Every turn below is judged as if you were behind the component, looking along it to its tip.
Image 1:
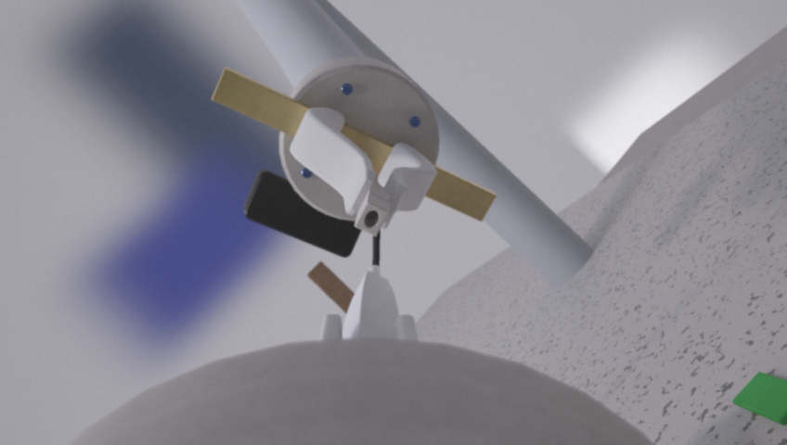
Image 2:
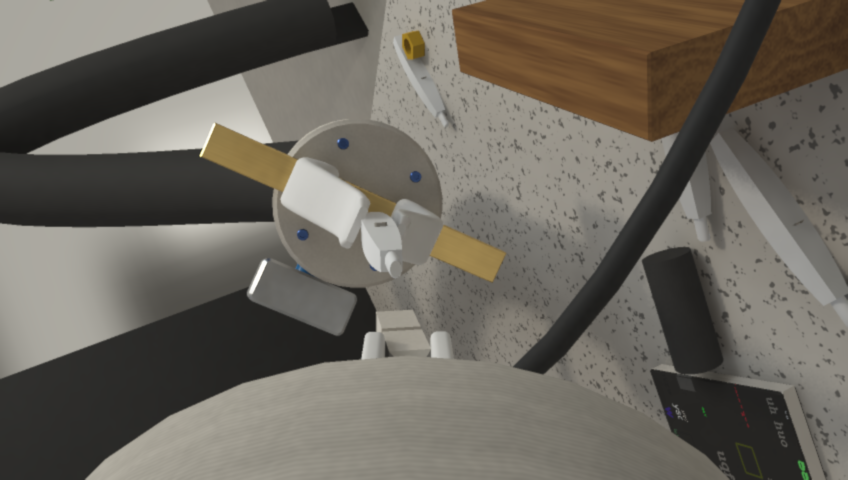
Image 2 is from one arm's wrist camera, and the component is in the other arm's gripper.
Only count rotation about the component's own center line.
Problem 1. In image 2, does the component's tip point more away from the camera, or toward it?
toward

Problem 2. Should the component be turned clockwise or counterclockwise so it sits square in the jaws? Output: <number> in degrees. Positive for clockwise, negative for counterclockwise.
-27
